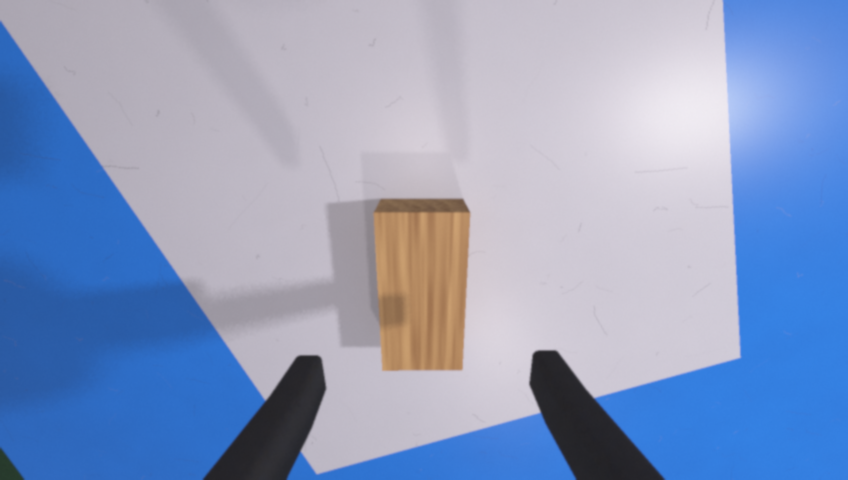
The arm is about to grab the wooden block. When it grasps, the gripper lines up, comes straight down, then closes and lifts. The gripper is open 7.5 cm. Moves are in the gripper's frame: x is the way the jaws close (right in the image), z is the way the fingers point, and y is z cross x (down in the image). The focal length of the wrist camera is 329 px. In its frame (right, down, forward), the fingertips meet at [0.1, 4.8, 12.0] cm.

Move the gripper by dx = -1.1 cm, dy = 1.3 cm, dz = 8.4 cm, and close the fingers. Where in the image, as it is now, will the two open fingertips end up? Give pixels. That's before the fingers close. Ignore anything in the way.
[346, 292] and [468, 290]

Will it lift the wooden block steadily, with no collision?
Yes.
